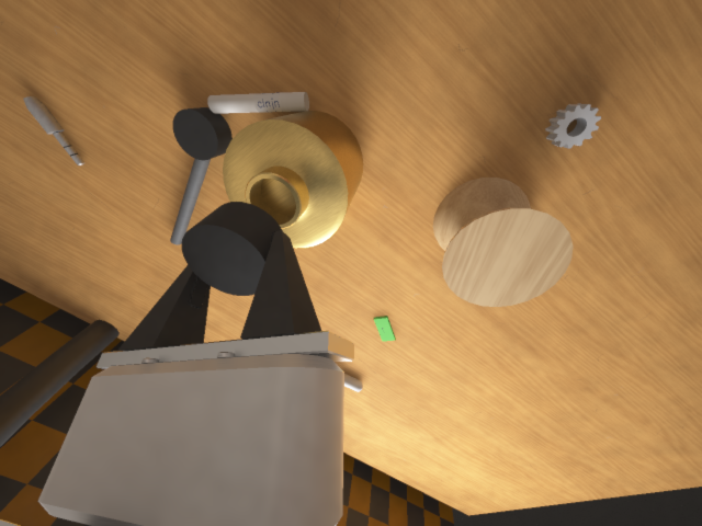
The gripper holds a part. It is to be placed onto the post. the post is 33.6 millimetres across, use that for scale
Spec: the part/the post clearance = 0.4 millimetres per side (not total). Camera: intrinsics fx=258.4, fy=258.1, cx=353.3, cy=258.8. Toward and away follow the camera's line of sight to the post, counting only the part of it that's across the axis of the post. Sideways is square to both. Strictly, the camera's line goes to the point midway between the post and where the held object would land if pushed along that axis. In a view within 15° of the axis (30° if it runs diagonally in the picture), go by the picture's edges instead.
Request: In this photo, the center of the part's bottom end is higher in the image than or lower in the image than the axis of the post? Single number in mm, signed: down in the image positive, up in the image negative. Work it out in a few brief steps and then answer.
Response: Leading end at (249, 237), post at (272, 202)
Gap along the axis ≈ 31.1 mm
Pushed straight on, it lands at (275, 211)
Its miss has a component of 8.9 px down in the image
Scale that way ≈ 1.85 px/mm
Offset = 8.9 / 1.85 = 4.8 mm
Answer: 4.8
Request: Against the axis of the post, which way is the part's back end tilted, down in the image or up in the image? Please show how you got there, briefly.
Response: Leading end at (249, 237)
20 mm back along its center line: (227, 262)
If it were straight, that would be at (226, 259)
The difference has a component of 2.5 px down in the image
At about 2.53 px/mm, that's 2.5 / 2.53 = 1.0 mm
Its back end leans asin(1.0 / 20) = 3° that way, so its leading end points up in the image
Answer: down
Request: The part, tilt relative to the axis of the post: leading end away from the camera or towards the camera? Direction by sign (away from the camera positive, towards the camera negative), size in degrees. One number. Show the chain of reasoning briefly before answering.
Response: If it were straight, the part would be seen about 42° from end-on
It's seen about 44° from end-on
Its back end leans 44 - 42 = 2° away from the camera, so its leading end points towards the camera
Answer: -2
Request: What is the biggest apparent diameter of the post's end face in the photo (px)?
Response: 60 px
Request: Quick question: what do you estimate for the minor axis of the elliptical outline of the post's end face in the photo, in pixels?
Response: 47 px
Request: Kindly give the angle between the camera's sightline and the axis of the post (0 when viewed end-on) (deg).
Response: 33 deg
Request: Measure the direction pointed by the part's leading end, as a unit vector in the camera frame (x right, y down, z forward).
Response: [0.15, -0.59, 0.79]
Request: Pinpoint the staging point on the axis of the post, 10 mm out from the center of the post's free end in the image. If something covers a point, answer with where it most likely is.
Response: (264, 209)
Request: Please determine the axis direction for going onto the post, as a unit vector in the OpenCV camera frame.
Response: [0.16, -0.54, 0.83]
